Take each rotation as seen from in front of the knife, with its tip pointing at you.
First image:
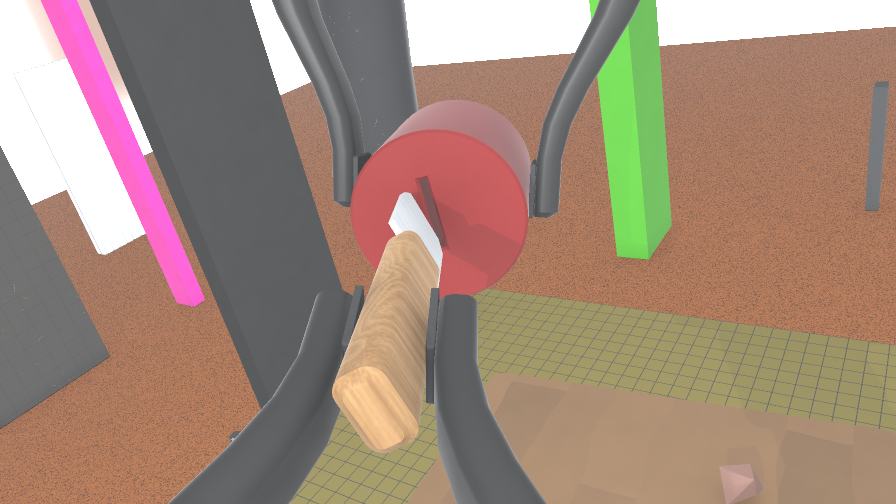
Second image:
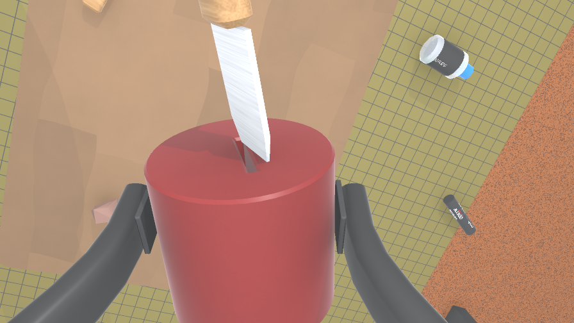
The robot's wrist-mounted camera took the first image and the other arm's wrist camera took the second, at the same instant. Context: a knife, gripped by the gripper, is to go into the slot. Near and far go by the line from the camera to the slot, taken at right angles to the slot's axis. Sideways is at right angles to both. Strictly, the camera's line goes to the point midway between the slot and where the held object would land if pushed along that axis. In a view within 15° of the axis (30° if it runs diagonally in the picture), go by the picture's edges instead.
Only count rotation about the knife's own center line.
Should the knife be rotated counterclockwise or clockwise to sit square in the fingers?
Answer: Counterclockwise
